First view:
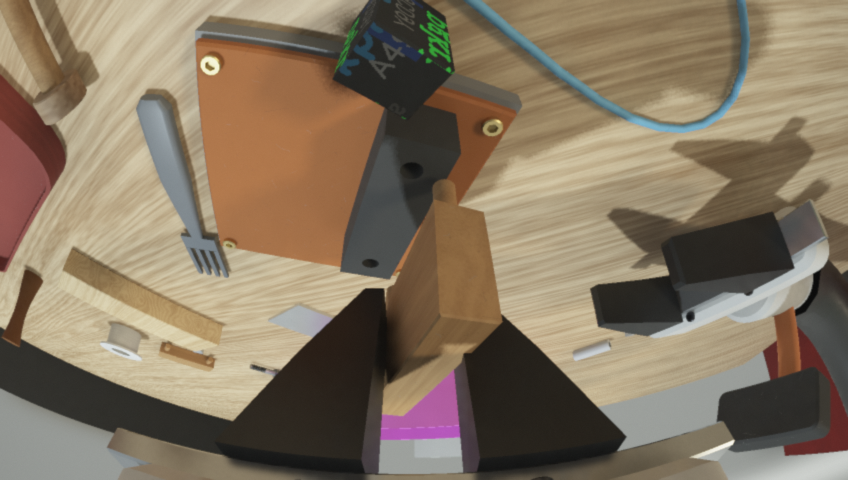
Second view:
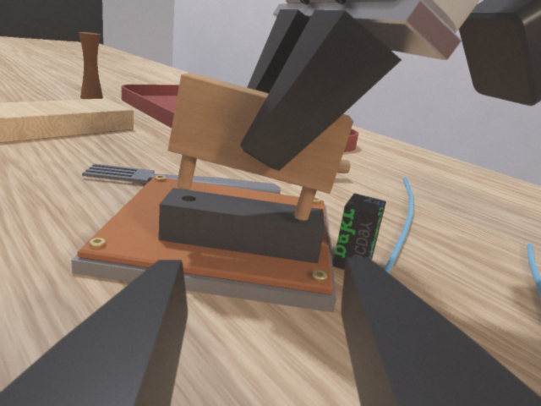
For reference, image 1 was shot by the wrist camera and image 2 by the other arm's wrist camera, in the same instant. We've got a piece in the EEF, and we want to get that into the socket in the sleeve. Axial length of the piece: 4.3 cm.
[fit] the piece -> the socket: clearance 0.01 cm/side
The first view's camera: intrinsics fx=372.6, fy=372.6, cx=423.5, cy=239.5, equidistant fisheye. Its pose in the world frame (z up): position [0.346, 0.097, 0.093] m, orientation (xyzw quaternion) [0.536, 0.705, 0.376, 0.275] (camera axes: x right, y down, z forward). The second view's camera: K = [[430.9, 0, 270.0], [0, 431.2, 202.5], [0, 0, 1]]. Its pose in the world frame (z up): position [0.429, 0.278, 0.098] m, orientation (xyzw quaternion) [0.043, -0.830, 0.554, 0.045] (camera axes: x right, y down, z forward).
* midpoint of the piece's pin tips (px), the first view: x=415, y=245
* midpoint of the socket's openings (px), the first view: x=387, y=224
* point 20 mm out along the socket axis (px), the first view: x=384, y=283
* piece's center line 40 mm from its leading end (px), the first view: x=416, y=372
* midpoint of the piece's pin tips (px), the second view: x=242, y=202
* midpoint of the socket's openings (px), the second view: x=244, y=206
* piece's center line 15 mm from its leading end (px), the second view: x=251, y=167
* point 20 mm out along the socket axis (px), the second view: x=249, y=161
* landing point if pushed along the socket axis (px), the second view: x=241, y=215
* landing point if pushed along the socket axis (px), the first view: x=415, y=230
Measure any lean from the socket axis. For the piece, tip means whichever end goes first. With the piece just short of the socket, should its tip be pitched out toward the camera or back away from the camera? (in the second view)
Back away from the camera
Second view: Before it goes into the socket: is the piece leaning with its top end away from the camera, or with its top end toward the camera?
away
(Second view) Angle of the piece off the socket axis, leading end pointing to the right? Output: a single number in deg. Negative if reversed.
-7
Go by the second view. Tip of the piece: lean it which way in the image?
Right
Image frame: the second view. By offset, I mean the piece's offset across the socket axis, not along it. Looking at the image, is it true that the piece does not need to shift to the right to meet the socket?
No
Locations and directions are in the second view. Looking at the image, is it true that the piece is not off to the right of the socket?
Yes
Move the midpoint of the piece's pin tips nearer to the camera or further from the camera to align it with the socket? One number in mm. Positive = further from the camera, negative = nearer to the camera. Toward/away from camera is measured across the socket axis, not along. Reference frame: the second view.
+9
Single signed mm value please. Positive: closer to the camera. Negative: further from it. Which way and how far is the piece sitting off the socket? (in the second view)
9
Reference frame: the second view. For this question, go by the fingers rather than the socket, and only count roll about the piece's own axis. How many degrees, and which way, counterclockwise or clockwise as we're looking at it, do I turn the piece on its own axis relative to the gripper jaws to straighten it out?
18 degrees counterclockwise
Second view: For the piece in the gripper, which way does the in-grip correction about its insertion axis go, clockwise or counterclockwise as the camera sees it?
counterclockwise
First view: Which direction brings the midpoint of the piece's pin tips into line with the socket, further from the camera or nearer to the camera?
nearer
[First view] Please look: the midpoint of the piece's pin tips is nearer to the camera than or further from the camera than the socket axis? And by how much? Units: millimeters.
further, 3 mm
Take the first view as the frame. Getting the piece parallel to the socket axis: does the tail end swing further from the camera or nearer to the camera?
further
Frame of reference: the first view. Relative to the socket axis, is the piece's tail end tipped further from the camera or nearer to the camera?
nearer
